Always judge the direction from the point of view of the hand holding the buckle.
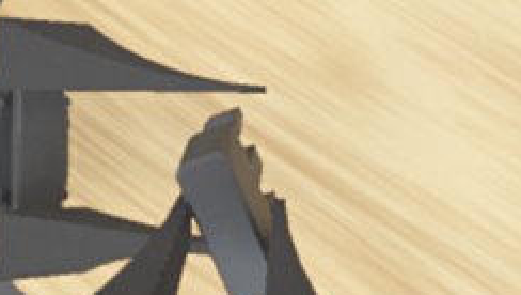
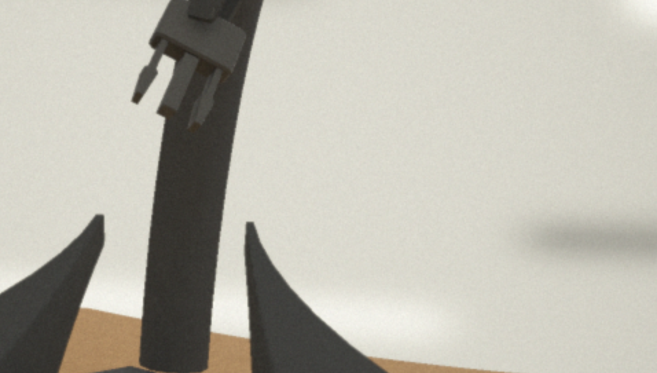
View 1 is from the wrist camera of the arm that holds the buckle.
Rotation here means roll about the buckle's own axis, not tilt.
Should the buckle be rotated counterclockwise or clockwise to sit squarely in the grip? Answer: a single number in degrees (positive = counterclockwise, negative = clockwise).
-24
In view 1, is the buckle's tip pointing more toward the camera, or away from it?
away
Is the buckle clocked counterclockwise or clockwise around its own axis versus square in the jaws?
counterclockwise
